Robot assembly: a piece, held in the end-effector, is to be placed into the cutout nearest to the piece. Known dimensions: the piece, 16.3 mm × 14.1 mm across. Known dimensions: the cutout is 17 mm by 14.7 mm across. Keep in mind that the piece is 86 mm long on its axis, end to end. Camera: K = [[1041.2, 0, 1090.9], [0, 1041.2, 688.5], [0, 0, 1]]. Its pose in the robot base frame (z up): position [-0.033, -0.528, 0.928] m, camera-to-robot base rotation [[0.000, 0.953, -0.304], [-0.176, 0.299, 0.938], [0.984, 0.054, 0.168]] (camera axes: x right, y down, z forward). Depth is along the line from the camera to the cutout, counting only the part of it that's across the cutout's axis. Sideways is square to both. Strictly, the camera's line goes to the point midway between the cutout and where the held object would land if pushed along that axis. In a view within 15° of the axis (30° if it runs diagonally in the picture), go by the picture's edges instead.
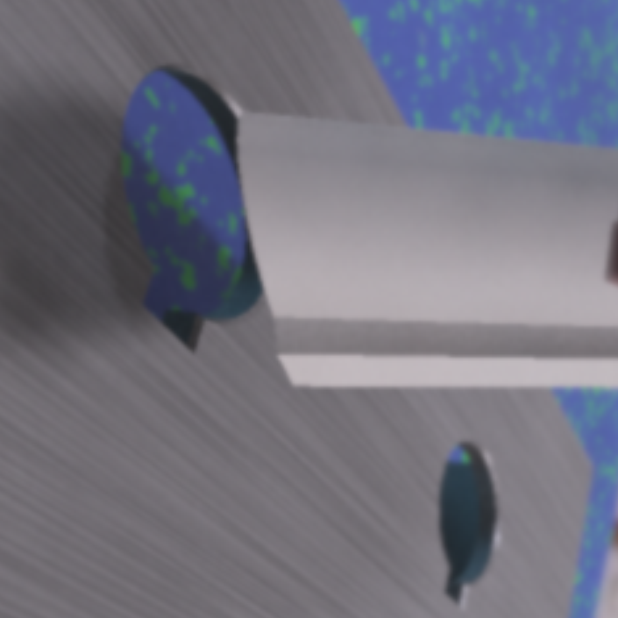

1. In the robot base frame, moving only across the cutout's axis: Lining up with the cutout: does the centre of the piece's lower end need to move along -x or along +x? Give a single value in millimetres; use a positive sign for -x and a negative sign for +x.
3.3
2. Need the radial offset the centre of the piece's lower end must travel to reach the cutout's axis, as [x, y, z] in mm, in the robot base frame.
[-3.3, 1.3, 0.0]
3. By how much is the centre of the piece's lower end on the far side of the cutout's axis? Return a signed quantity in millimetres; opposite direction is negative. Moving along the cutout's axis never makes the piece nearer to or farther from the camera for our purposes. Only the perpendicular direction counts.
-3.1
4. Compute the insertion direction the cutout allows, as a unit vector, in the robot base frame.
[0.00, 0.00, -1.00]
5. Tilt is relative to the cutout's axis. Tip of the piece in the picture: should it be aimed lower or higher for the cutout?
higher
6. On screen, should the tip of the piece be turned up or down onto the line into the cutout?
up
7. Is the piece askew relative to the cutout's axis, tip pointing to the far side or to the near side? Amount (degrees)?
Near side, 19 degrees
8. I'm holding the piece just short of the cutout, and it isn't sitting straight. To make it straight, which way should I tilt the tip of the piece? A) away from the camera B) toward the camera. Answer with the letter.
A
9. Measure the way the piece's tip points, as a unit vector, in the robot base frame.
[0.25, -0.22, -0.94]
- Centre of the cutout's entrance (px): (210, 200)
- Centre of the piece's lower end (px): (273, 238)
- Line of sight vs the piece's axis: 82 degrees
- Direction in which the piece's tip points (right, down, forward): [-0.89, 0.12, -0.45]
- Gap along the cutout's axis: 5.0 mm
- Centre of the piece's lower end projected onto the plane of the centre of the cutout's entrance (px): (183, 228)
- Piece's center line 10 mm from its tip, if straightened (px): (445, 257)
